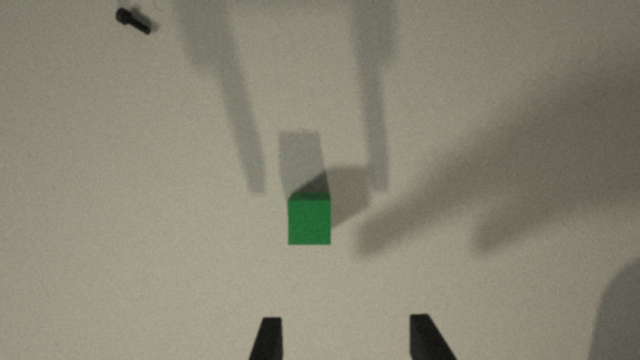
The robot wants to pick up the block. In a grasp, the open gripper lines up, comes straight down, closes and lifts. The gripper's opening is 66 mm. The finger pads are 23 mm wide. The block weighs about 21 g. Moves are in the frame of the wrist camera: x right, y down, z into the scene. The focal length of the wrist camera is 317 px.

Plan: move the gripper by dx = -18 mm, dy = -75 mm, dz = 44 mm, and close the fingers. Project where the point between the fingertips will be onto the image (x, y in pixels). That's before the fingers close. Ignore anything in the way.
(312, 189)

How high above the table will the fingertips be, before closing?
9 mm

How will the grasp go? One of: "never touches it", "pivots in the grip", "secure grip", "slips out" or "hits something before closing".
secure grip

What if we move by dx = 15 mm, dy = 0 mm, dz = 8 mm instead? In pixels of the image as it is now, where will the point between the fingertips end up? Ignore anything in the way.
(371, 327)

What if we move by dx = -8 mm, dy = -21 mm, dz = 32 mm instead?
(328, 275)

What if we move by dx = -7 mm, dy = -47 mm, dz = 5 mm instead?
(332, 243)

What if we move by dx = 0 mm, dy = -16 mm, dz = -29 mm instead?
(351, 328)

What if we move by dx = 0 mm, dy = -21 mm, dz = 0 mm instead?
(345, 293)

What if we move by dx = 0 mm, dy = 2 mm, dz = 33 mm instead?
(341, 311)

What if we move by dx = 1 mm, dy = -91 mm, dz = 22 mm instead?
(343, 162)
